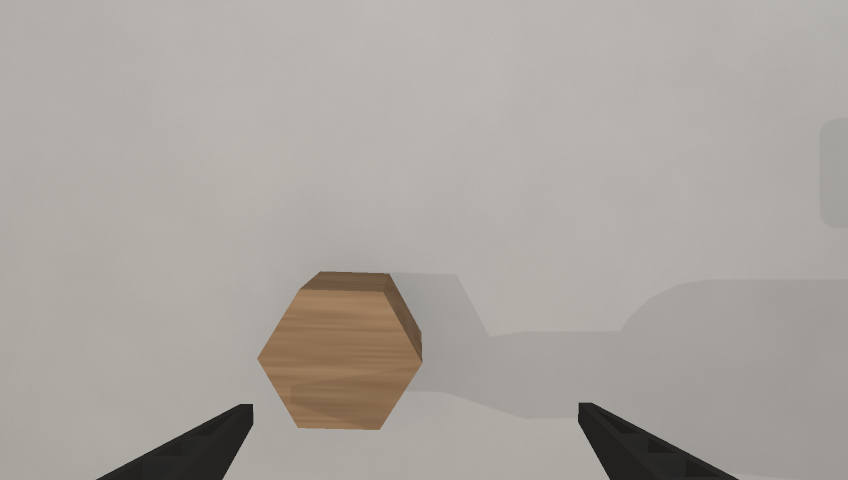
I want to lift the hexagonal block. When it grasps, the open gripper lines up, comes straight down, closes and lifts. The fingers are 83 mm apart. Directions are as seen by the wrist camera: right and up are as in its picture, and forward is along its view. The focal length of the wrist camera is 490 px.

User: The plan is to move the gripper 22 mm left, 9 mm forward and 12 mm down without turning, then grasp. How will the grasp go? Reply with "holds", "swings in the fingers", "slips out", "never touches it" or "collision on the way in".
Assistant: never touches it

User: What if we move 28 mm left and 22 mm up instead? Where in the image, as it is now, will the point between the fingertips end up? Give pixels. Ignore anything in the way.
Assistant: (305, 327)

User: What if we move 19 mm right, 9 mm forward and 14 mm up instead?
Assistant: (484, 351)

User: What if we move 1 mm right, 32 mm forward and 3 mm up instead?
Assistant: (422, 367)

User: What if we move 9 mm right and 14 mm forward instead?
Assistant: (447, 396)

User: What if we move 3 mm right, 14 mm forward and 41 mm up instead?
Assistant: (428, 250)
